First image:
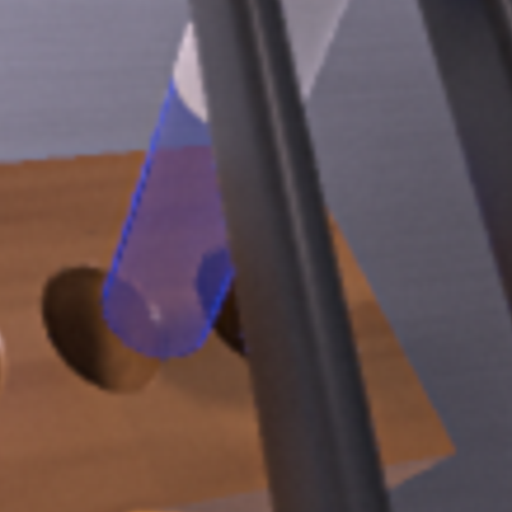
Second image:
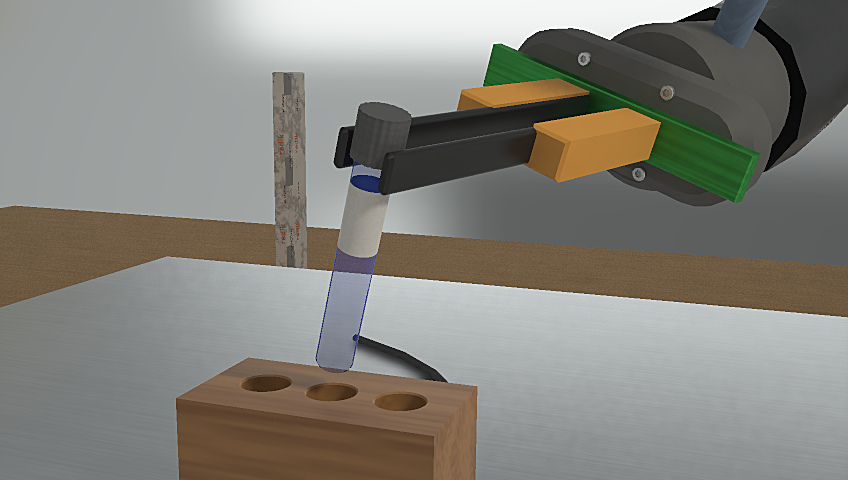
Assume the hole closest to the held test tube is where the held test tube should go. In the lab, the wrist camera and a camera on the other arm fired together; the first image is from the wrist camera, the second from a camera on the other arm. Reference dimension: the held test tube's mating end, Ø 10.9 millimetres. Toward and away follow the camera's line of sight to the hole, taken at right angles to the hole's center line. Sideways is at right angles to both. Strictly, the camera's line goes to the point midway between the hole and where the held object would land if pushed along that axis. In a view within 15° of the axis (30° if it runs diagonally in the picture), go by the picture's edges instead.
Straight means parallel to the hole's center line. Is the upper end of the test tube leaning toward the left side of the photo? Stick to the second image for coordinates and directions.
No

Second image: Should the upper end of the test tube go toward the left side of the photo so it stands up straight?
Yes

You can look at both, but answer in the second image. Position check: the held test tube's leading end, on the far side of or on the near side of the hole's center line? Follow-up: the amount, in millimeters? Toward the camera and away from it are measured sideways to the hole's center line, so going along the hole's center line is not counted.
far side, 2.2 mm

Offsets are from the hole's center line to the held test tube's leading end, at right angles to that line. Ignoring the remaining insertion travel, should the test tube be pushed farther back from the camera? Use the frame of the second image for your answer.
No.

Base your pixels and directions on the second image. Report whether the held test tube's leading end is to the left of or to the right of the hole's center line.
right

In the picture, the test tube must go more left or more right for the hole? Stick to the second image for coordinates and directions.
More left

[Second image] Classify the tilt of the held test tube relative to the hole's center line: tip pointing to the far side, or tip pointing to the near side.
far side
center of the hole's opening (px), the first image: (104, 325)
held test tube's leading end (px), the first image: (153, 315)
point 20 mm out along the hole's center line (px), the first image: (206, 243)
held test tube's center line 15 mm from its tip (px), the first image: (183, 233)
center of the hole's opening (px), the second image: (331, 391)
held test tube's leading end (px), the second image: (333, 363)
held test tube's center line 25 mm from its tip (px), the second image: (349, 288)
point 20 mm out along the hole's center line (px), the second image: (330, 324)
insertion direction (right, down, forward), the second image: [-0.01, 0.98, 0.18]
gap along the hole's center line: 7.8 mm
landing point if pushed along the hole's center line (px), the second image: (334, 389)
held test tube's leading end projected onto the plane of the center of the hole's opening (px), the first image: (115, 345)

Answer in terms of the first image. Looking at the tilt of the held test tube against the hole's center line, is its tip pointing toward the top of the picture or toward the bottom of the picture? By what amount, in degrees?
down, 16°

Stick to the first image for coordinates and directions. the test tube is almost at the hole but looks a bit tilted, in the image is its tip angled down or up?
its tip is angled down.
